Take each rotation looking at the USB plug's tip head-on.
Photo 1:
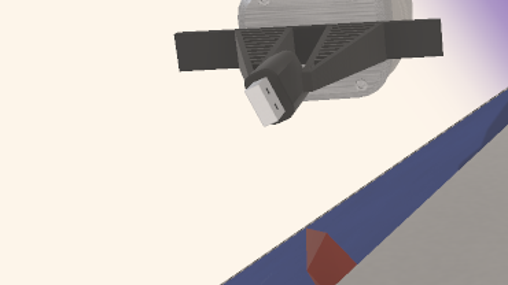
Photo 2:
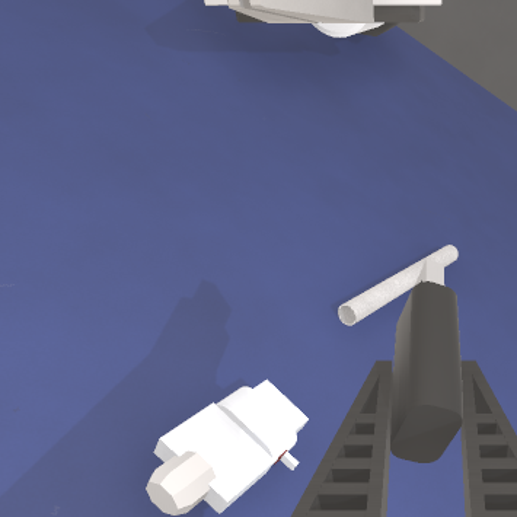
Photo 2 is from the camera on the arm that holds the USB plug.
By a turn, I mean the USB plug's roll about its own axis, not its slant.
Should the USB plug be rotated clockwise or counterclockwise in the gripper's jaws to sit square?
Clockwise
